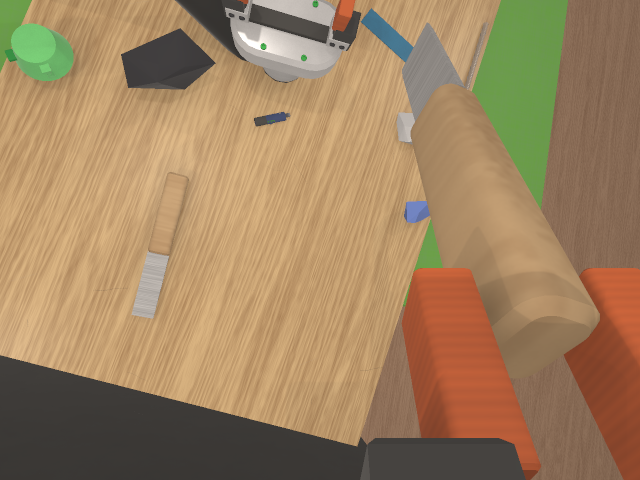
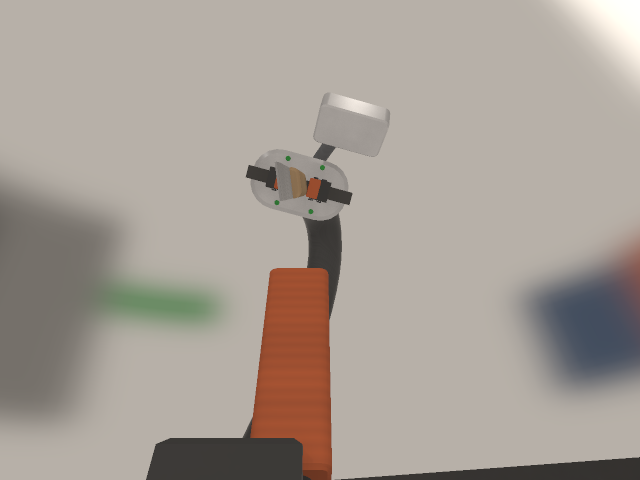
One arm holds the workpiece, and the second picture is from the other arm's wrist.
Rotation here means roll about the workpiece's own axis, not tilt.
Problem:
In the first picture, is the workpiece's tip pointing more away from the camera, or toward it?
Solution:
Away
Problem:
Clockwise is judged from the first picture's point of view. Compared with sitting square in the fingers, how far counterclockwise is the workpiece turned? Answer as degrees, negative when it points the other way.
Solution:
-22
